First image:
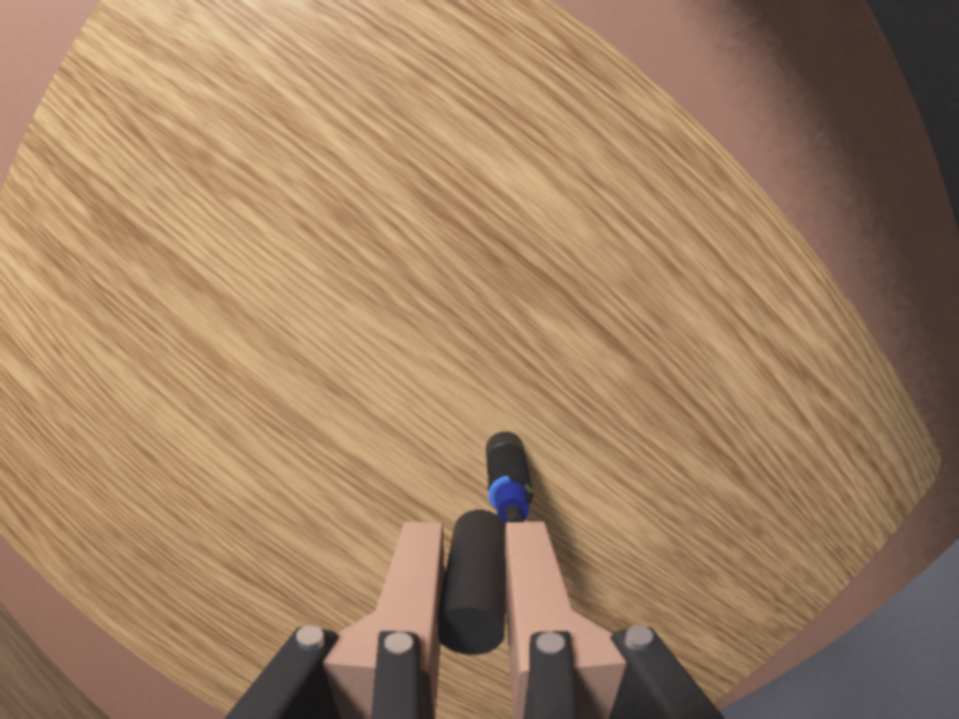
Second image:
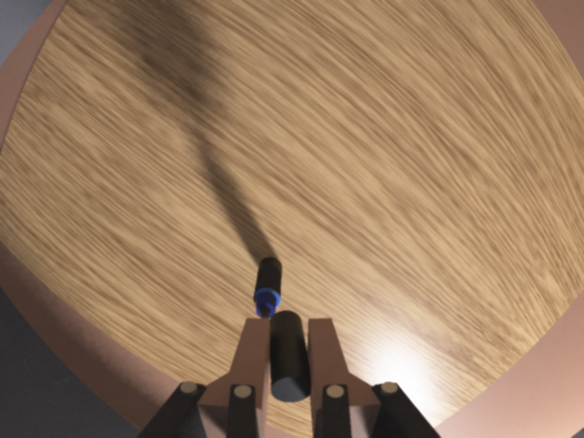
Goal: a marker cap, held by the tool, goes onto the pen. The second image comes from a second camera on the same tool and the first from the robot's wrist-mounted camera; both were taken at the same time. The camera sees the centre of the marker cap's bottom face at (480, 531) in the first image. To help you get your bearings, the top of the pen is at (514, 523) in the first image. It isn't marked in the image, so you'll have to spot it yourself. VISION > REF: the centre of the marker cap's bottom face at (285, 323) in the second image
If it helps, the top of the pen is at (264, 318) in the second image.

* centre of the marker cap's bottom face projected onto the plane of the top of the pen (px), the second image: (285, 318)
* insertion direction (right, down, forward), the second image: [0.00, -0.33, 0.94]
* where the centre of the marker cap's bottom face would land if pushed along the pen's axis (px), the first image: (480, 524)
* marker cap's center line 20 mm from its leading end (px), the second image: (288, 356)
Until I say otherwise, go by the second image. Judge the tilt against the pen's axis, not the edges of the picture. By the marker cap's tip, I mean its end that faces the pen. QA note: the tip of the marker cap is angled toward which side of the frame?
Left
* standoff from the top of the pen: 0.3 cm
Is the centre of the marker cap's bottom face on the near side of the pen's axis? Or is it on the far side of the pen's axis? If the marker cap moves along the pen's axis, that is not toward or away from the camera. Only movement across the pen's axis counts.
near side
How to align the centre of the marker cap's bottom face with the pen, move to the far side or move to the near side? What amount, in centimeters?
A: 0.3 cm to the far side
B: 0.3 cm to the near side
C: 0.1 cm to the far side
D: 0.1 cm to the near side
C
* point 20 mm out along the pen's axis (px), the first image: (520, 569)
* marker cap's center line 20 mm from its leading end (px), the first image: (475, 580)
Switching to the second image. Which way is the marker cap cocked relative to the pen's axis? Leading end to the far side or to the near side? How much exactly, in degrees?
0°
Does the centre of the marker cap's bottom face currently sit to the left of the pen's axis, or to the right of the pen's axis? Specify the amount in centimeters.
right, 0.9 cm
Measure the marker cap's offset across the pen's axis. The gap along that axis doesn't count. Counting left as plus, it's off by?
-9 mm
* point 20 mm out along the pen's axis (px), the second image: (261, 350)
